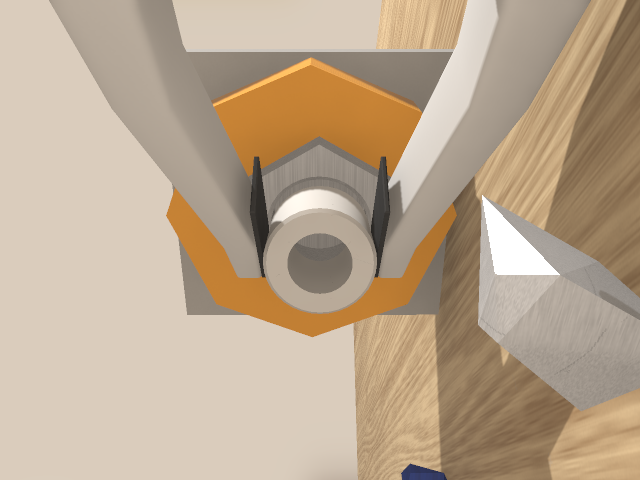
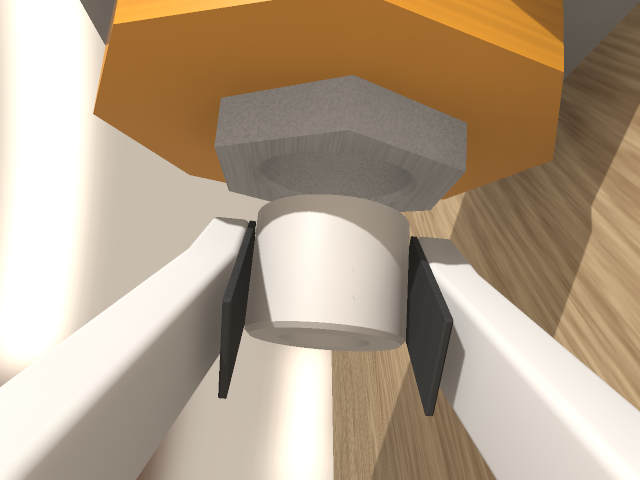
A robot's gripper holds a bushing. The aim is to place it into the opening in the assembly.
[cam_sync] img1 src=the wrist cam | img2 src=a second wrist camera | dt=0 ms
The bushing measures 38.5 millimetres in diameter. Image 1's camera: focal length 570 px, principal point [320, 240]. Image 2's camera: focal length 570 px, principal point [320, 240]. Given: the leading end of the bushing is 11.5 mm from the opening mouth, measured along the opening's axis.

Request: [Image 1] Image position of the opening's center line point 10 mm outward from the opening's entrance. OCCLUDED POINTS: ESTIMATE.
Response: [319, 237]
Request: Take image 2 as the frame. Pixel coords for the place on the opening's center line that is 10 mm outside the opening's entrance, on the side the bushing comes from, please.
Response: [332, 219]
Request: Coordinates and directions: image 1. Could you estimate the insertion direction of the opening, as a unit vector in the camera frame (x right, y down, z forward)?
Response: [0.00, -0.42, 0.91]
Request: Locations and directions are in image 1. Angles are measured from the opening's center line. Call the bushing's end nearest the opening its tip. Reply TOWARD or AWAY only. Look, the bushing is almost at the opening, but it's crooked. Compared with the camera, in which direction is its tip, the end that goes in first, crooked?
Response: AWAY
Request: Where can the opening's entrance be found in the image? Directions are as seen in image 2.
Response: [335, 182]
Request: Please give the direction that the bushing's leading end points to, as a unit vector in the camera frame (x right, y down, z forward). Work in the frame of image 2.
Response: [0.08, -0.95, 0.30]
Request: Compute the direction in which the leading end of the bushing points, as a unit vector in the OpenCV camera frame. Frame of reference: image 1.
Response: [0.00, -0.34, 0.94]
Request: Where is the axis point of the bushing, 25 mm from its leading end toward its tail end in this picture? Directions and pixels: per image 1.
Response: [320, 258]
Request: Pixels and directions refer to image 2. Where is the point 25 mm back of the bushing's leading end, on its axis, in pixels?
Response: [325, 320]
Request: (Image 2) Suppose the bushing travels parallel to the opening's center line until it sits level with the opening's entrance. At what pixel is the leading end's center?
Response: [336, 180]
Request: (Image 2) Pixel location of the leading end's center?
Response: [333, 223]
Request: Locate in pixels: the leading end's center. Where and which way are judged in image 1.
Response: [320, 234]
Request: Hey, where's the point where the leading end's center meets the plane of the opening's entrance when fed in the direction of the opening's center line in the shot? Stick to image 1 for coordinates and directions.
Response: [319, 222]
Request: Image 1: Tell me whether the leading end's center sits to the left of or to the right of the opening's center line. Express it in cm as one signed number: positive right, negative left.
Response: 0.03
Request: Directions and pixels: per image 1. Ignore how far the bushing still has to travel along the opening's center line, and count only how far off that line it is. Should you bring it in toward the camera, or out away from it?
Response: Out away from it
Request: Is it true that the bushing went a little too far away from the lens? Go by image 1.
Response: No
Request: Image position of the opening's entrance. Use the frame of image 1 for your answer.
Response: [319, 226]
